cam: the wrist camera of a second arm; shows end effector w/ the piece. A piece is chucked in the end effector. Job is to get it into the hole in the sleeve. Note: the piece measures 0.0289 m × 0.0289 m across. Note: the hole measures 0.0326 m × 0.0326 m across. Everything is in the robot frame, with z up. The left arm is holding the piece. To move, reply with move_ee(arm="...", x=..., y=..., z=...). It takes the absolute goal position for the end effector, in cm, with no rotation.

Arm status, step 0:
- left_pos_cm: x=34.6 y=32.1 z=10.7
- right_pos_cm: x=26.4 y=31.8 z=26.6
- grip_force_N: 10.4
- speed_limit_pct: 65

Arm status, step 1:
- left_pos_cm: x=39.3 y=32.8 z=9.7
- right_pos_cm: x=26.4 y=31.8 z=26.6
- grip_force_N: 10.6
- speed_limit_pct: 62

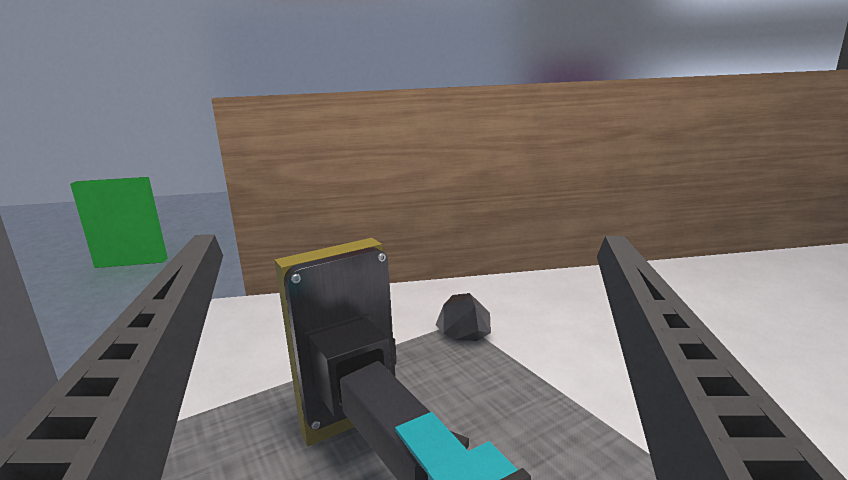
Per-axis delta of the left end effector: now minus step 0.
x=4.7 y=0.7 z=-1.0
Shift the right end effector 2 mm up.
move_ee(arm="right", x=26.4, y=31.8, z=26.8)
